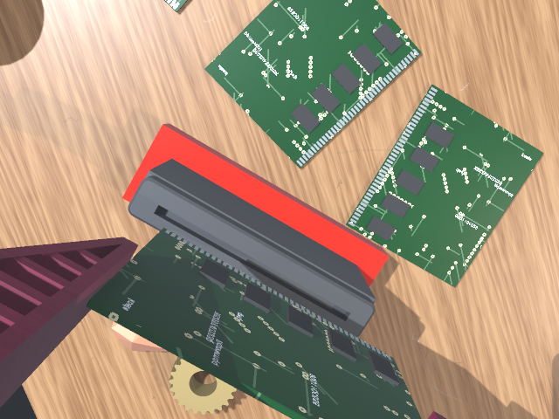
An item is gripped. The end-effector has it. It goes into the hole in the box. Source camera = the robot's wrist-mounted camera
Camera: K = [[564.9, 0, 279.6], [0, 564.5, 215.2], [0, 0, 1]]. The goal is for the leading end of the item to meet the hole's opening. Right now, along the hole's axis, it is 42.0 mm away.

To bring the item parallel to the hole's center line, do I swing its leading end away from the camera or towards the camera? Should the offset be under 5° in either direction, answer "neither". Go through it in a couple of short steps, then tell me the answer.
Leading end at [279, 295]
50 mm back along its center line: [279, 365]
If it were straight, that would be at [283, 367]
The difference has a component of 2.1 px towards the camera
At about 4.09 px/mm, that's 2.1 / 4.09 = 0.5 mm
Its tail end leans asin(0.5 / 50) = 1° that way, so its leading end points away from the camera
So: neither
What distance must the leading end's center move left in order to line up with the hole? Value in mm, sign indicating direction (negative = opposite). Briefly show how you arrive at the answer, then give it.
Leading end at [279, 295], hole at [254, 264]
Gap along the axis ≈ 42.0 mm
Pushed straight in, it lands at [277, 260]
Its miss has a component of 23.5 px right
Scale that way ≈ 2.58 px/mm
Offset = 23.5 / 2.58 = 9.1 mm
So: +9.1
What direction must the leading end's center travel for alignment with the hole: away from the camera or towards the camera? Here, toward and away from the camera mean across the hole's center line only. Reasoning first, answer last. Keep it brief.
Leading end at [279, 295], hole at [254, 264]
Gap along the axis ≈ 42.0 mm
Pushed straight in, it lands at [277, 260]
Its miss has a component of 4.3 px towards the camera
Scale that way ≈ 2.49 px/mm
Offset = 4.3 / 2.49 = 1.7 mm
So: Away
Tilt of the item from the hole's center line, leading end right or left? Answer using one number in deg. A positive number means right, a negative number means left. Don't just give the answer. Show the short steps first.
Leading end at [279, 295]
50 mm back along its center line: [279, 365]
If it were straight, that would be at [283, 367]
The difference has a component of 4.0 px left
At about 4.38 px/mm, that's 4.0 / 4.38 = 0.9 mm
Its tail end leans asin(0.9 / 50) = 1° that way, so its leading end points right
So: +1
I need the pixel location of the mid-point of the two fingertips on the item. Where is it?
[280, 346]
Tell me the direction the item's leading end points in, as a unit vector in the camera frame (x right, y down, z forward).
[0.00, -0.18, 0.98]
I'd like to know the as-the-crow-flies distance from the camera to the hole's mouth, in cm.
22.0 cm
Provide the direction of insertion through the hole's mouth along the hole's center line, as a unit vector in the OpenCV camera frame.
[-0.02, -0.19, 0.98]
